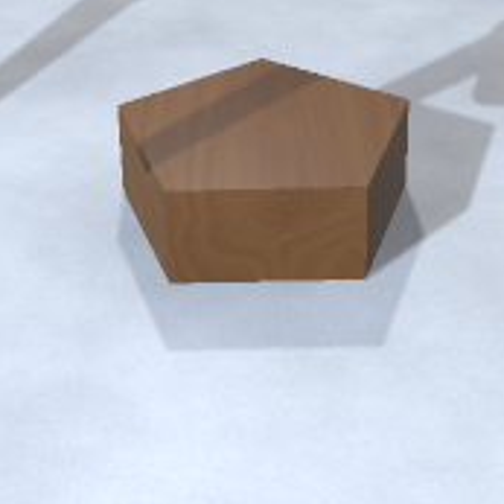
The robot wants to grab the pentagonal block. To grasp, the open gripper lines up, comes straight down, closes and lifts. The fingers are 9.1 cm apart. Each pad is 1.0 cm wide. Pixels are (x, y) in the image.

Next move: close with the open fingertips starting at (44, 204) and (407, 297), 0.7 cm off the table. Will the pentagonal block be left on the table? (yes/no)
yes
